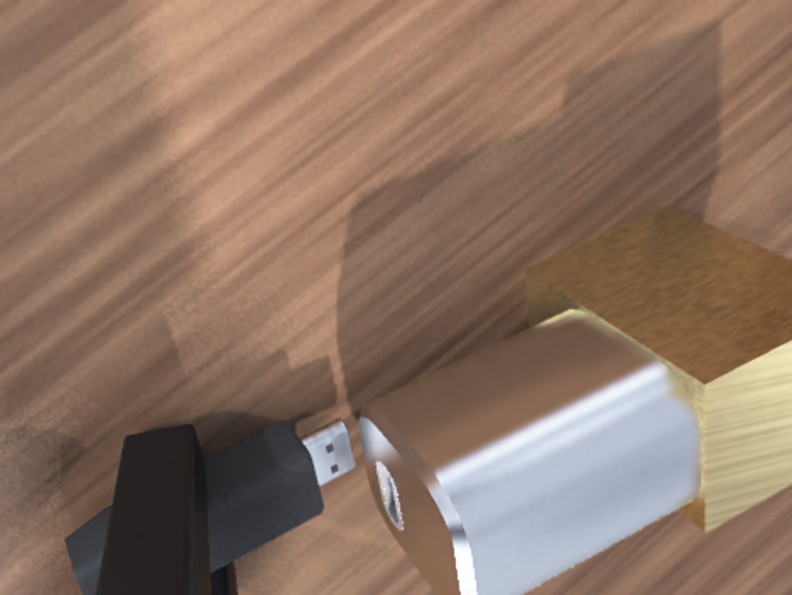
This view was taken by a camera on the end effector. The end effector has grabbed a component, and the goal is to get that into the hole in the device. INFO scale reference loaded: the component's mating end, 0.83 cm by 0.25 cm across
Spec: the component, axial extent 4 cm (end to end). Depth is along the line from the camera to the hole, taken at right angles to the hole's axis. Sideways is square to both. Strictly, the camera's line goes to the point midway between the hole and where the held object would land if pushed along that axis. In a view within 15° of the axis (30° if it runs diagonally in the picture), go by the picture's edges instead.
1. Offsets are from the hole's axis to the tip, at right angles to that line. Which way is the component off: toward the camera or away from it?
Away from the camera, 2.3 mm.

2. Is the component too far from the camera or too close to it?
Too far from the camera, by 2.3 mm.

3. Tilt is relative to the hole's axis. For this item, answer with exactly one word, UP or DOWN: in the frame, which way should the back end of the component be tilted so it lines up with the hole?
UP

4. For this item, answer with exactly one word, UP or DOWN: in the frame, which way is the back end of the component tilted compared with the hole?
DOWN

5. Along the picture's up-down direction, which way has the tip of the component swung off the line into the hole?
Upward

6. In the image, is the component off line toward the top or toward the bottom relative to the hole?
Toward the top

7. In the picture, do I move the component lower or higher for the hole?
Move it lower in the picture.
